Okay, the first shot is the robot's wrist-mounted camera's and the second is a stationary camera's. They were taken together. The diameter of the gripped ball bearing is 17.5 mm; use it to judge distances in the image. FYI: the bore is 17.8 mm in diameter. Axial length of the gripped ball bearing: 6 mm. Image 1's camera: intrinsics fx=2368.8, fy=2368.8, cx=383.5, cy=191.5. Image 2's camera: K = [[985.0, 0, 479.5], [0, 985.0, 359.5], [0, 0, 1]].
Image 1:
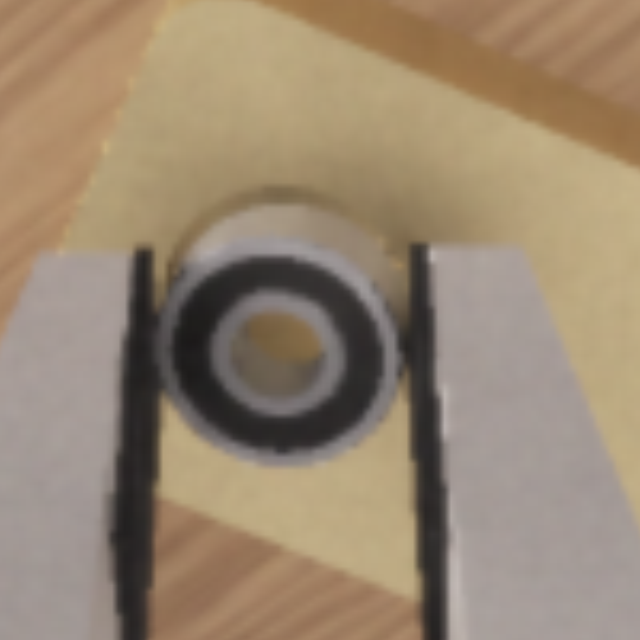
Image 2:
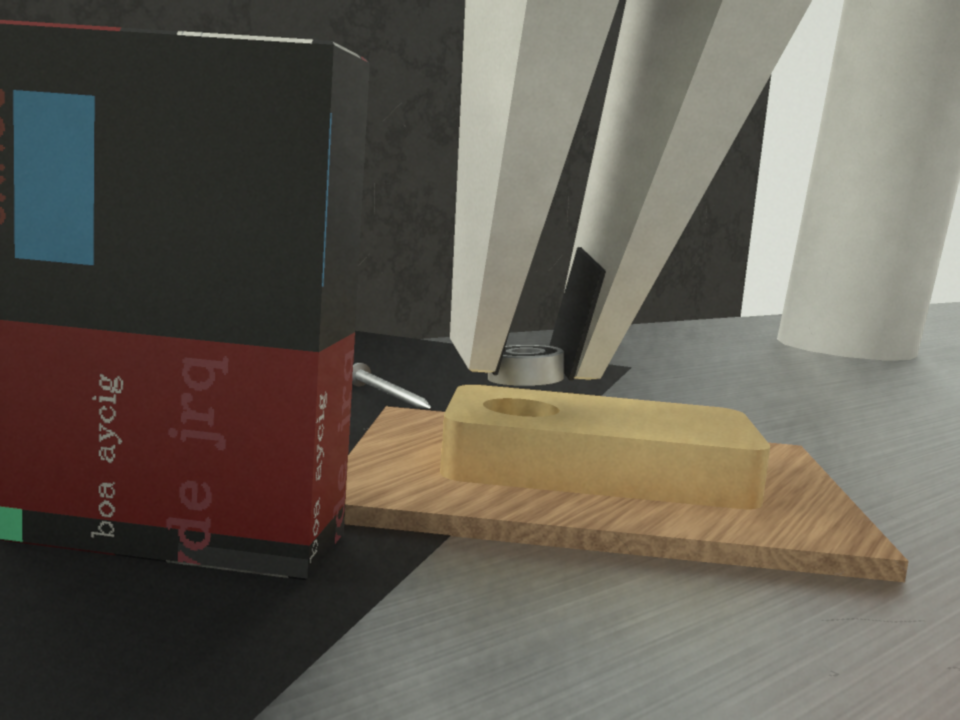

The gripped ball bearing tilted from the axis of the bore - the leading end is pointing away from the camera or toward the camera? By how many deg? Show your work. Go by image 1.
If it were straight, the gripped ball bearing would be seen about 25° from end-on
It's seen about 24° from end-on
Its tail end leans 25 - 24 = 1° toward the camera, so its leading end points away from the camera
Answer: Away, 1°
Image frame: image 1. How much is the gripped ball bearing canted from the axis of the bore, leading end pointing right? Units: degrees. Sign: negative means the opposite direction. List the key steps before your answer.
Leading end at (291, 319)
10 mm back along its center line: (268, 376)
If it were straight, that would be at (281, 382)
The difference has a component of 13.5 px left
At about 14.84 px/mm, that's 13.5 / 14.84 = 0.9 mm
Its tail end leans asin(0.9 / 10) = 5° that way, so its leading end points right
Answer: 5
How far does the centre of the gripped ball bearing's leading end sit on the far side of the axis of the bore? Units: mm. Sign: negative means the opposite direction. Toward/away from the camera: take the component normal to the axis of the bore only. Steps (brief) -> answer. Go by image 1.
Image 1: leading end at (291, 319), bore at (283, 297)
Image 2: leading end at (525, 378), bore at (521, 407)
Let g be the gap along the axis, d the offset away from image 1's camera, and s the offset to the right in image 1
s ≈ 0.8 mm
In image 1 it looks 1.5 mm out along the axis: 0.42 g + 0.91 d - 0.01 s = 1.5
In image 2 it looks 6.8 mm out along the axis: 0.97 g - 0.22 d + 0.05 s = 6.8
Solving: g = 6.6 mm, d = -1.4 mm
Answer: -1.4
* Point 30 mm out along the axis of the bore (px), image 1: (249, 497)
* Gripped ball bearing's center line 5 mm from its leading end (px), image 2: (525, 356)
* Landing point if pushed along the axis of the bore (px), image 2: (523, 405)
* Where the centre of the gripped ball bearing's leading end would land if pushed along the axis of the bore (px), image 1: (297, 281)
